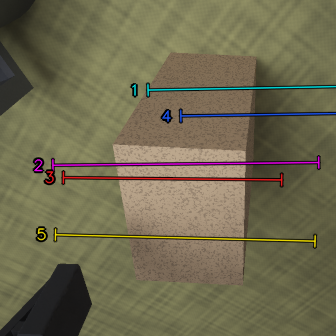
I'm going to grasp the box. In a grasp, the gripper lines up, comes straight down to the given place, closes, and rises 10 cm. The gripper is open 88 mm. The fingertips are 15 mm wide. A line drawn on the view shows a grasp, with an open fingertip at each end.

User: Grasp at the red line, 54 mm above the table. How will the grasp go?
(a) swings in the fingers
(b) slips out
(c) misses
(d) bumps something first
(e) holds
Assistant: e
